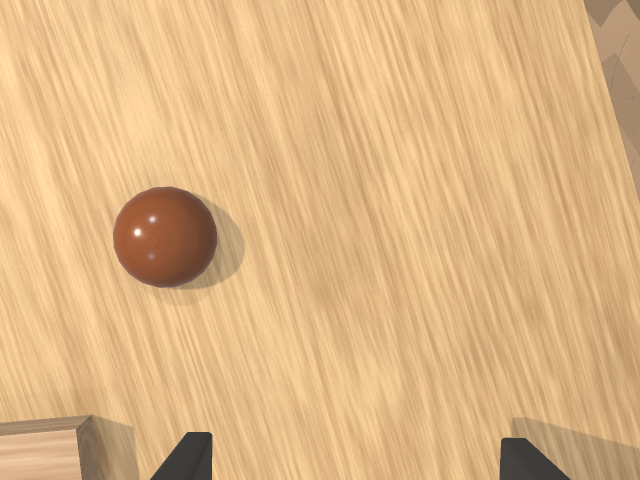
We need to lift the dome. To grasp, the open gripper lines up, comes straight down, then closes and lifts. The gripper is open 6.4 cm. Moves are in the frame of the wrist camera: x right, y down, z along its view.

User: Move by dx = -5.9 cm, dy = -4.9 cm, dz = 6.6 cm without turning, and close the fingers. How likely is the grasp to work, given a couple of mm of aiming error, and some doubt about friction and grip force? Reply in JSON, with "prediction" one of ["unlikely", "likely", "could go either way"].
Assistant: {"prediction": "could go either way"}

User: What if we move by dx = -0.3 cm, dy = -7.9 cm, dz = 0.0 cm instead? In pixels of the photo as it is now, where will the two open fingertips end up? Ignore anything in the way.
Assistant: (197, 119) and (485, 125)

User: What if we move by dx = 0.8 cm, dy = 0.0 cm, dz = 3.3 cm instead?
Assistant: (264, 425) and (490, 429)
